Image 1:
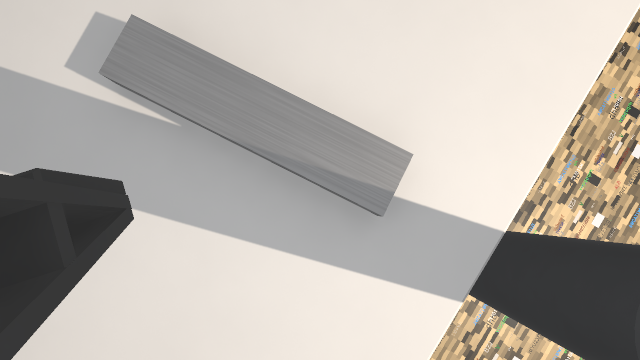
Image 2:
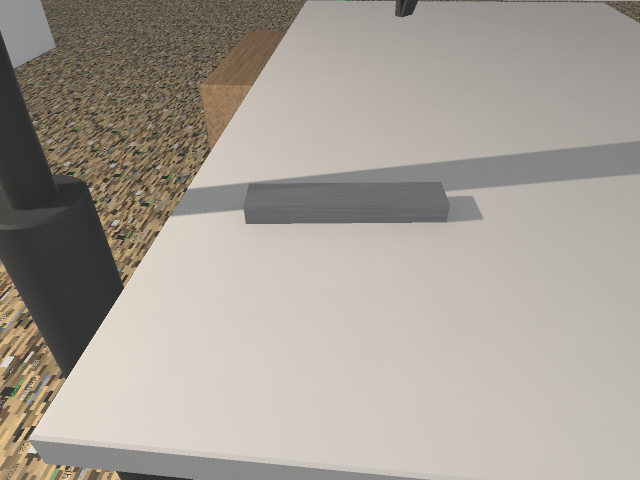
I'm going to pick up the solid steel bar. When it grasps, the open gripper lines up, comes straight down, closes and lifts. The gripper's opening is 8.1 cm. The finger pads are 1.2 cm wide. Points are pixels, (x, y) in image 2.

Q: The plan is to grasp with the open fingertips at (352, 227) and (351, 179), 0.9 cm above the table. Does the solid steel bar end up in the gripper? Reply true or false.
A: true
